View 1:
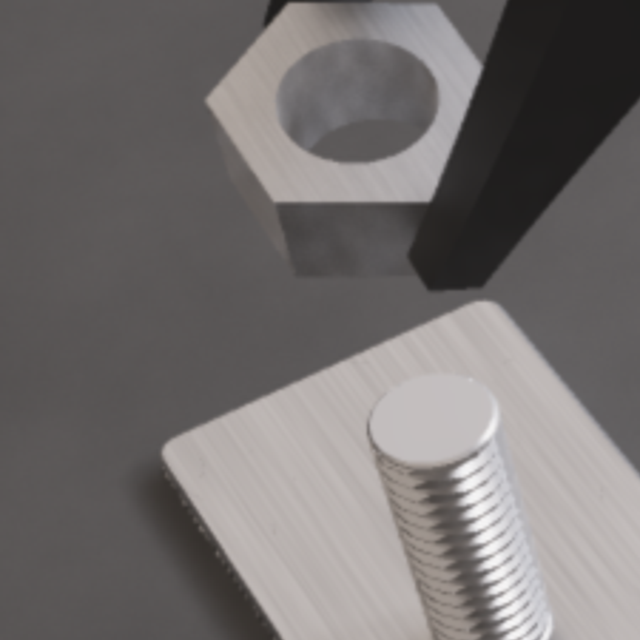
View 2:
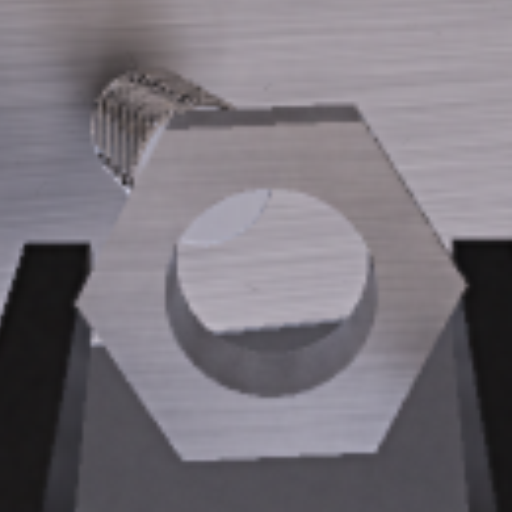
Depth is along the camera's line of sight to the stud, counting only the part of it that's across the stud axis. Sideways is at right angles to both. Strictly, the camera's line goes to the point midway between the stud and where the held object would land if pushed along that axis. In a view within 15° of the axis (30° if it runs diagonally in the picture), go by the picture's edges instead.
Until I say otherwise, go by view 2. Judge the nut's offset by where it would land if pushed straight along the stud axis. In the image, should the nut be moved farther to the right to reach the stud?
Yes

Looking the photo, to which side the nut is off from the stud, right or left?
Left

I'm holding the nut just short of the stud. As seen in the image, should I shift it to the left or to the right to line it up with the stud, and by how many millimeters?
To the right, 2 mm

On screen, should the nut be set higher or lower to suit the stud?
higher

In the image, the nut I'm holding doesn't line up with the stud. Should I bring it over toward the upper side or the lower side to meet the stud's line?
upper

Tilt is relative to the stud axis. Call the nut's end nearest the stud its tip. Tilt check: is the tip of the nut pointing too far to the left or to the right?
right

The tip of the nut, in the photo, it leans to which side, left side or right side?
right

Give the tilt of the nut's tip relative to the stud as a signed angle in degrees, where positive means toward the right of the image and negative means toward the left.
+13°
